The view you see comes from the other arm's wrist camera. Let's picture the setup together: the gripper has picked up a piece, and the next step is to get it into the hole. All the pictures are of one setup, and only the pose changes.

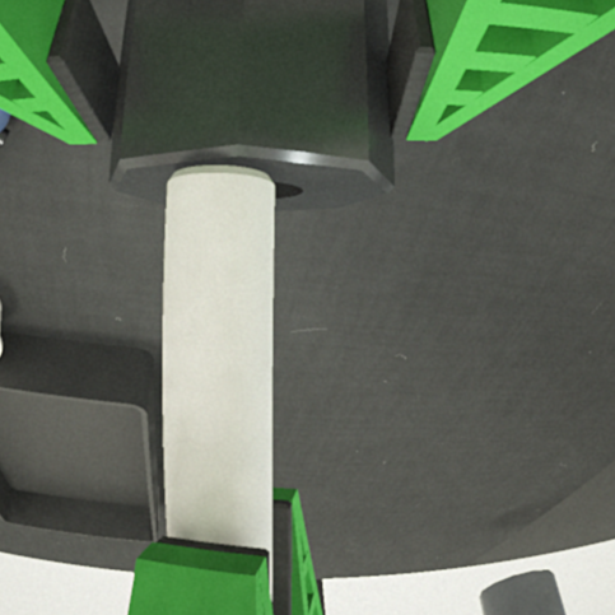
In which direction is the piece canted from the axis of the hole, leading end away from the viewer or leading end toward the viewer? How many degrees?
1° away
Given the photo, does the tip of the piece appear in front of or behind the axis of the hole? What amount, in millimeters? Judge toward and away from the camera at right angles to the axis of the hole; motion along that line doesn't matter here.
14 mm in front
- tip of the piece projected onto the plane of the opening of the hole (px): (221, 167)
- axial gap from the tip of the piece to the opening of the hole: 1 mm

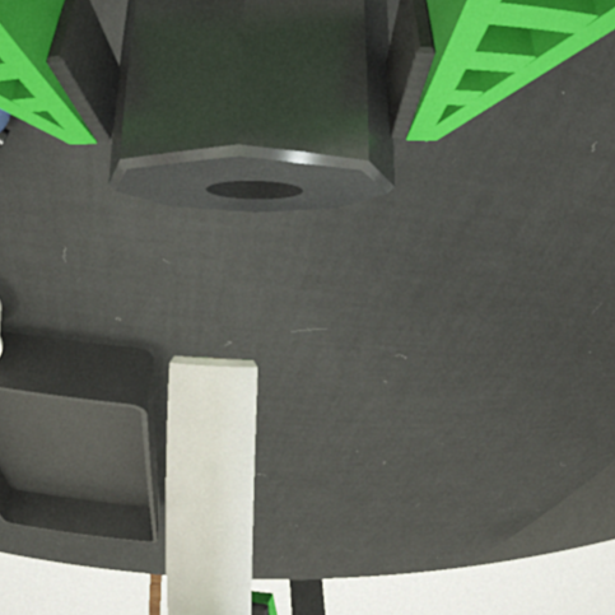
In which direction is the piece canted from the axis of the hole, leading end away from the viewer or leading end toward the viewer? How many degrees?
6° away
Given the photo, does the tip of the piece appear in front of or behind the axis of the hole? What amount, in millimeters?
2 mm behind
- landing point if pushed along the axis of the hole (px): (216, 192)
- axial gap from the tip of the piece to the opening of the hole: 24 mm

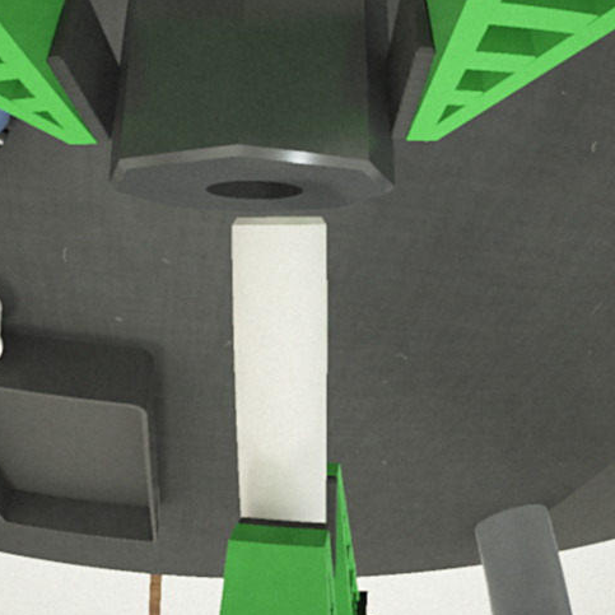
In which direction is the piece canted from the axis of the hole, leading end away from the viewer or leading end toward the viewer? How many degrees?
8° toward
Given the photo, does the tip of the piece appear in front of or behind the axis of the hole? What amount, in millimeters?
5 mm in front
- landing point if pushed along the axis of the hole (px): (279, 184)
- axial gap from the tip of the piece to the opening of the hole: 5 mm

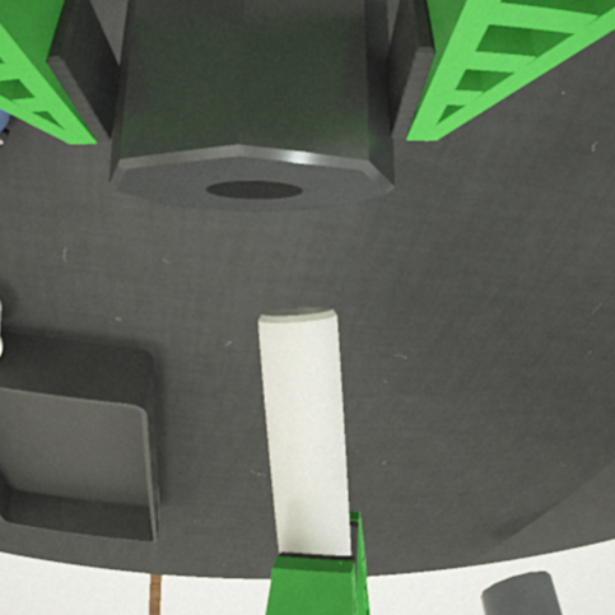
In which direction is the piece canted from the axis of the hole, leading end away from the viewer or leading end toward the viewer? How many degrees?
5° toward
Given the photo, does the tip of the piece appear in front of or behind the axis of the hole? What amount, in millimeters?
11 mm behind
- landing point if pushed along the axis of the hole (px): (297, 203)
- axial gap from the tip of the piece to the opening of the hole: 18 mm

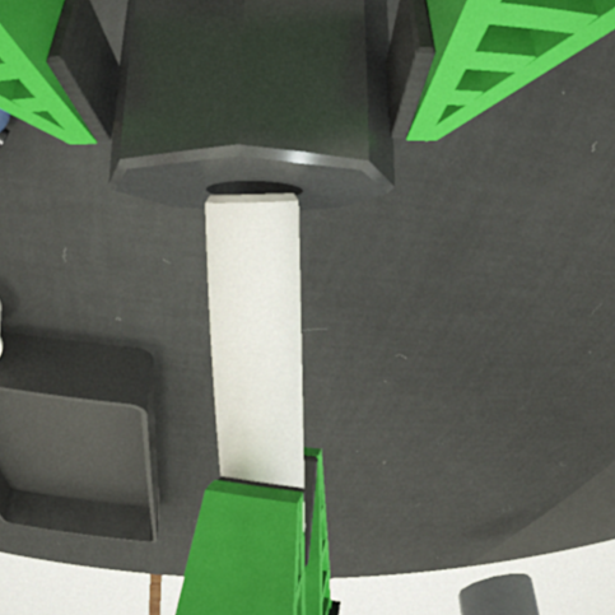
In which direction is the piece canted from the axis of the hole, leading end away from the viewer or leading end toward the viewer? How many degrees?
11° toward
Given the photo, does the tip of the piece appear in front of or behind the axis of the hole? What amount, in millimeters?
4 mm in front
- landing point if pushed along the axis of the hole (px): (251, 184)
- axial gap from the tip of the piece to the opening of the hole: 1 mm

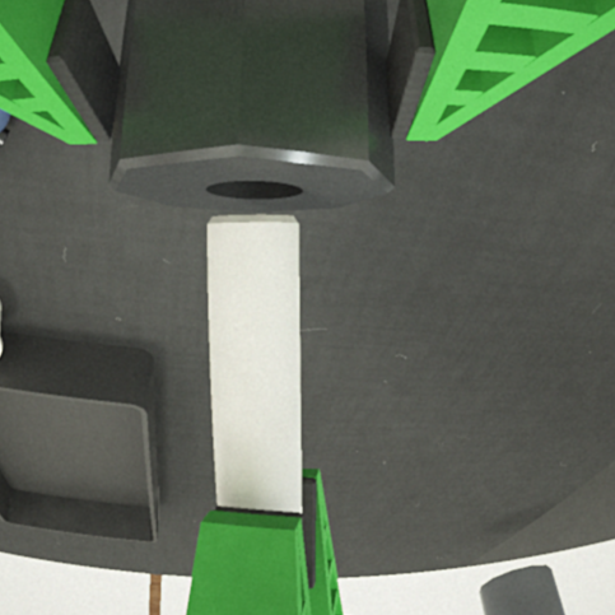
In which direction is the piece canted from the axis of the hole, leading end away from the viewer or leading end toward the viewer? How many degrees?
6° toward
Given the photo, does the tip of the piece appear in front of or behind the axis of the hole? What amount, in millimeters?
2 mm in front
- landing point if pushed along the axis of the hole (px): (253, 187)
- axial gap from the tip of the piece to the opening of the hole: 4 mm

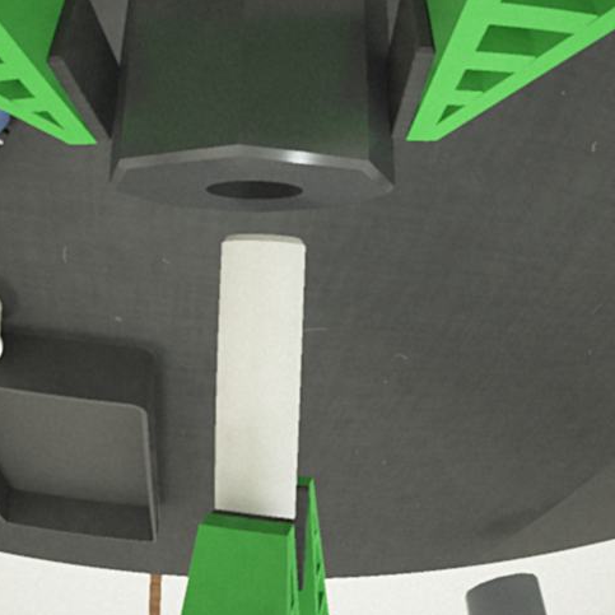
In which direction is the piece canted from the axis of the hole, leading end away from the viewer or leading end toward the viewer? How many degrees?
0°
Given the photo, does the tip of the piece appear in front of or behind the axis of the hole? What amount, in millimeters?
6 mm behind
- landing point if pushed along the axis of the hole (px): (264, 198)
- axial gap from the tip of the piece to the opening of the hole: 6 mm

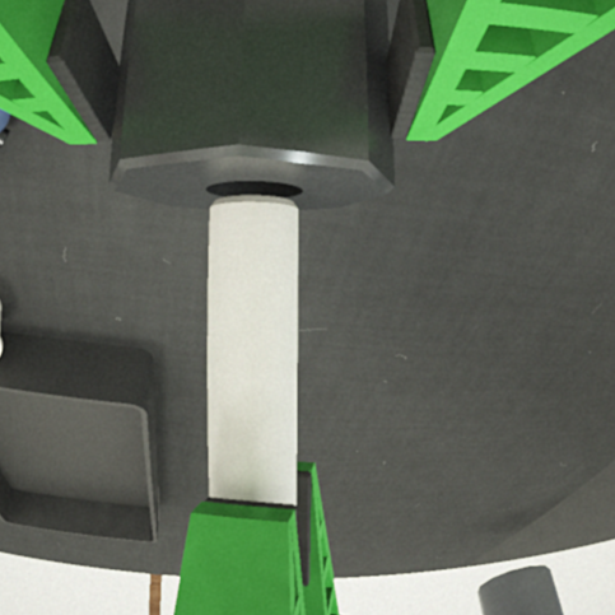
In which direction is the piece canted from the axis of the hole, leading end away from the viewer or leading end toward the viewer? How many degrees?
0°
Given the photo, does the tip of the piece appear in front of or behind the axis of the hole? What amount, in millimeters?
0 mm
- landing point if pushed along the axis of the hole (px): (254, 190)
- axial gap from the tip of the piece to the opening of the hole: 2 mm
